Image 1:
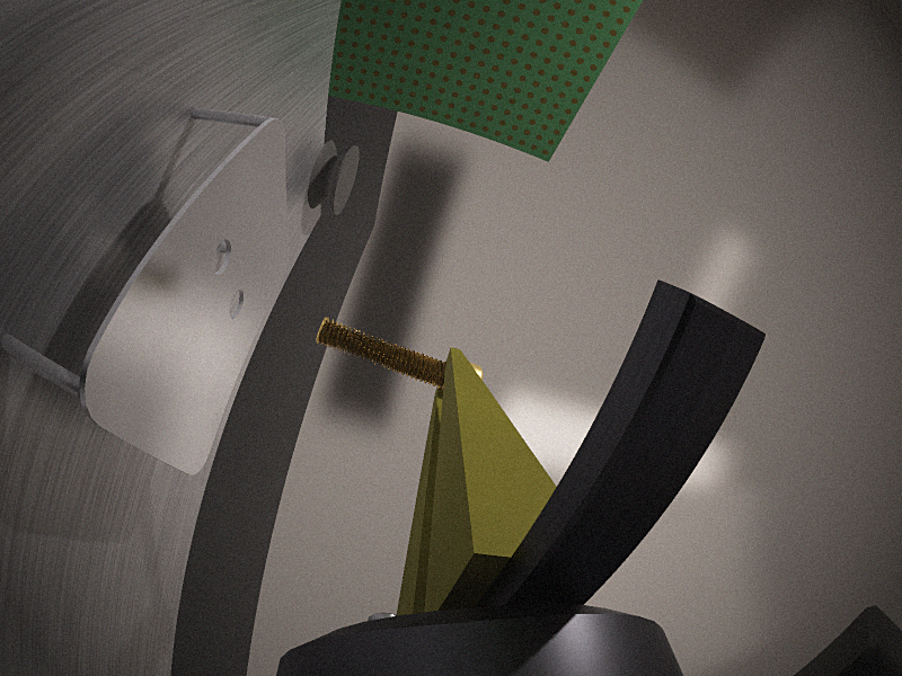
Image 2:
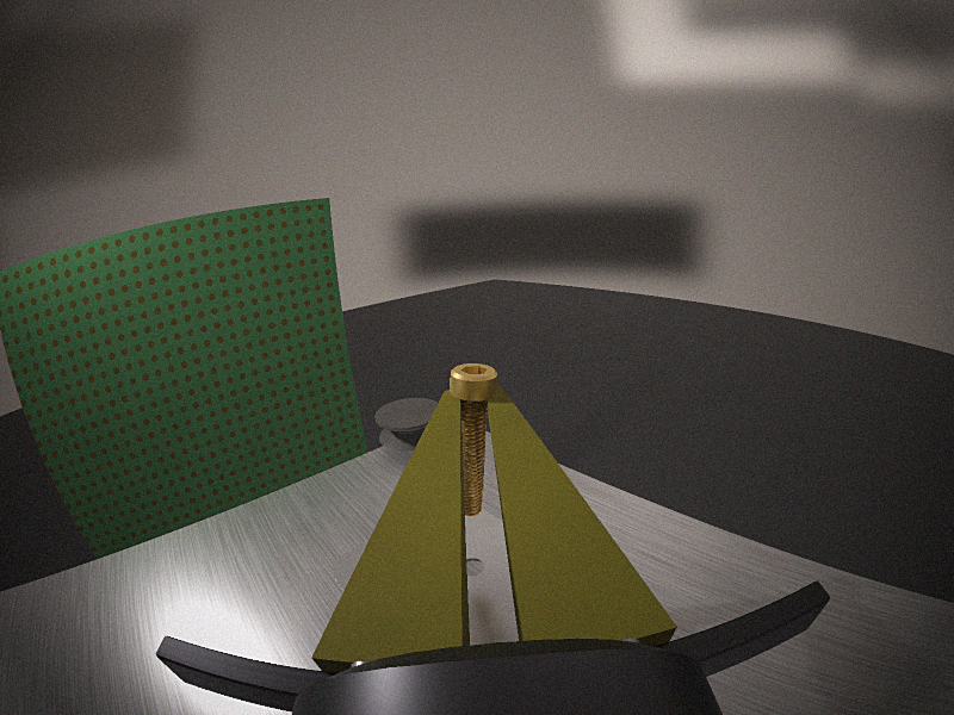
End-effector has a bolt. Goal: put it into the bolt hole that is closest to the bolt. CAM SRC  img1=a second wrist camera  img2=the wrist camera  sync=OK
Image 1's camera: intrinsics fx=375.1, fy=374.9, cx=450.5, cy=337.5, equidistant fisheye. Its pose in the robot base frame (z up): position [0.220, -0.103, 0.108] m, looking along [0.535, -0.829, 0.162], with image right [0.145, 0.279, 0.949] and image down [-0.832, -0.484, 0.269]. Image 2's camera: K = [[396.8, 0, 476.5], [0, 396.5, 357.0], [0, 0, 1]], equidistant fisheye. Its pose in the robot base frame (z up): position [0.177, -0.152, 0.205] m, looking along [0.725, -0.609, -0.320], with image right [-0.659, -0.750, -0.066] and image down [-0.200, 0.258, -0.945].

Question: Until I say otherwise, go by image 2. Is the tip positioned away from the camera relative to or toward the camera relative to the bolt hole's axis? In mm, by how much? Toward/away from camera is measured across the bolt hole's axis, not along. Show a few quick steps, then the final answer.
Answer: Image 2: tip at (469, 509), bolt hole at (472, 566)
Image 1: tip at (320, 329), bolt hole at (236, 304)
Let g be the gap along the axis, d the offset away from image 2's camera, and s the offset to the right in image 2
s ≈ 1.7 mm
In image 2 it looks 27.5 mm out along the axis: 0.66 g + 0.75 d = 27.5
In image 1 it looks 36.5 mm out along the axis: 0.92 g + 0.36 d + 0.17 s = 36.5
Solving: g = 38.1 mm, d = 3.1 mm
Answer: away, 3.1 mm
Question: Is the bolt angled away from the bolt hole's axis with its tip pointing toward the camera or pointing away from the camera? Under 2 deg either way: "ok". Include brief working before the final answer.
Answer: If it were straight, the bolt would be seen about 50° from end-on
It's seen about 50° from end-on
Its tail end leans 50 - 50 = 0°
Answer: ok
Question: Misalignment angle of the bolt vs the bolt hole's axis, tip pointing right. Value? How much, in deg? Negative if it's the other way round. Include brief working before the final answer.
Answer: Tip at (469, 509)
50 mm back along its center line: (472, 415)
If it were straight, that would be at (460, 416)
The difference has a component of 12.1 px right
At about 2.44 px/mm, that's 12.1 / 2.44 = 5.0 mm
Its tail end leans asin(5.0 / 50) = 6° that way, so its tip points left
Answer: -6
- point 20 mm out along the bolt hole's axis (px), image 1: (278, 316)
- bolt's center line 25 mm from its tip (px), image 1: (376, 351)
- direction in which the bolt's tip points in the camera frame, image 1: [-0.91, -0.35, -0.21]
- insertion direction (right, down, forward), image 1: [-0.95, -0.27, -0.16]
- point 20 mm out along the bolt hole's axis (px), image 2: (469, 541)
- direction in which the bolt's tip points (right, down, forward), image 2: [-0.03, 0.95, 0.30]
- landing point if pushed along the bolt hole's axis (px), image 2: (475, 562)
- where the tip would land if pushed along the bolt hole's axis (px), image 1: (239, 305)
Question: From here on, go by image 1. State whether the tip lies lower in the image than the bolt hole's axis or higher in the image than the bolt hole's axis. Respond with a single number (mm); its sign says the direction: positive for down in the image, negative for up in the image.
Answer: 0.3
